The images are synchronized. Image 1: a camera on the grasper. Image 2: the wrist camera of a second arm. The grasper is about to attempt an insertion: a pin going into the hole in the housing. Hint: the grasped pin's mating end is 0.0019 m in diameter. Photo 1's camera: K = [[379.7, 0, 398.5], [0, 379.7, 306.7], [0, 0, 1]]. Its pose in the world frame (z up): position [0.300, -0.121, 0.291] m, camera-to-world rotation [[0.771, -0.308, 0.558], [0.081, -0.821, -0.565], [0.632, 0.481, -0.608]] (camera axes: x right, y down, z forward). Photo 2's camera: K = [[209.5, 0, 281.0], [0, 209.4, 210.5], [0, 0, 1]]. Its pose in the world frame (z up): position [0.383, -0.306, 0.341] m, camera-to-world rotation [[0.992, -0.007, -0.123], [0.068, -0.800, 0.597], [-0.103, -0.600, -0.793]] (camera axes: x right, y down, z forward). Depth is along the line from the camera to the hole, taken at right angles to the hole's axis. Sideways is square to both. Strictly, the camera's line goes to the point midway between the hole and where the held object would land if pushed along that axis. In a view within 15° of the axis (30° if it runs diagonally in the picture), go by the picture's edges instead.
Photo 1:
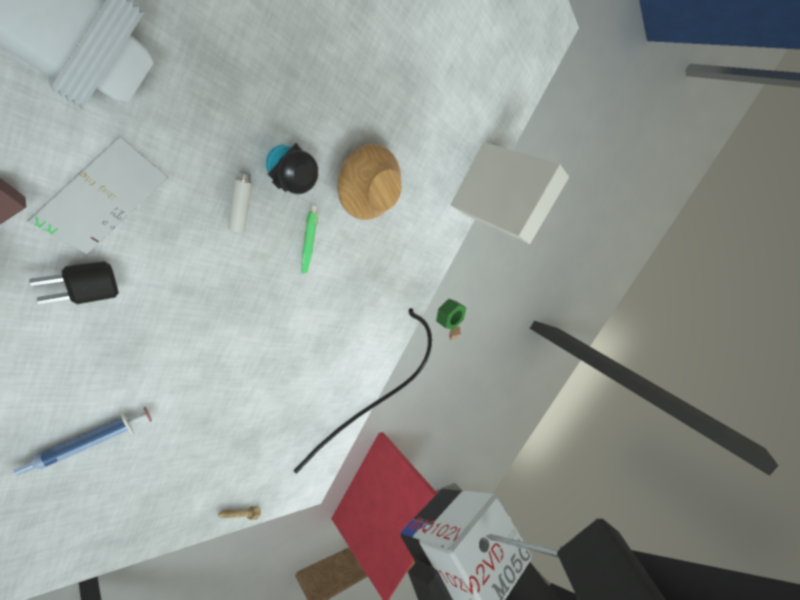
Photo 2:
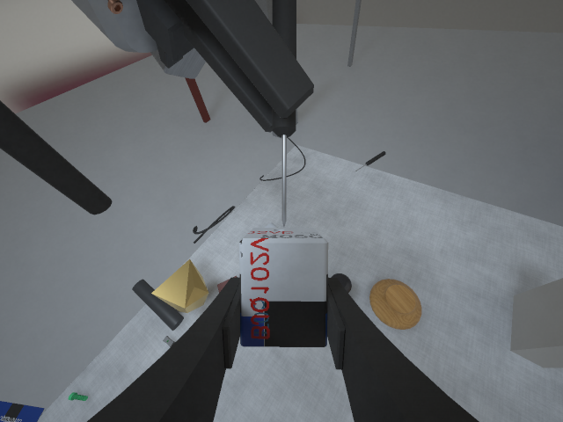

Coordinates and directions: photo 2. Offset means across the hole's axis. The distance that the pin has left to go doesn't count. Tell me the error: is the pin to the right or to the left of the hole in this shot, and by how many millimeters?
To the right, 2.0 millimeters
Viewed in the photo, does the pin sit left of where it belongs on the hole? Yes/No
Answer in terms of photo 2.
No
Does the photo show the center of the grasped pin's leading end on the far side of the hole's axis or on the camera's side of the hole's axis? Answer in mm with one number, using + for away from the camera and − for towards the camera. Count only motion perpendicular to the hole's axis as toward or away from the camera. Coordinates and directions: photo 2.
2.1
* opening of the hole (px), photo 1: (484, 544)
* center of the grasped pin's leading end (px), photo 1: (486, 535)
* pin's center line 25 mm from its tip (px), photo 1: (542, 549)
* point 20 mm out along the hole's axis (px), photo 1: (527, 557)
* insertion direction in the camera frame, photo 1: [-0.48, 0.32, 0.82]
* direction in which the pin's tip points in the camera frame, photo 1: [-0.48, 0.32, 0.82]
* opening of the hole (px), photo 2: (279, 230)
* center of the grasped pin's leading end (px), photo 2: (284, 227)
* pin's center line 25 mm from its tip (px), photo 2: (284, 165)
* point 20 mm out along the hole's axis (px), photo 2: (279, 180)
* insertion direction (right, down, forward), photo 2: [0.00, 1.00, 0.06]
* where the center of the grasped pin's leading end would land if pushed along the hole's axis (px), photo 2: (284, 229)
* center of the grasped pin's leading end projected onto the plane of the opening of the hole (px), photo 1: (484, 535)
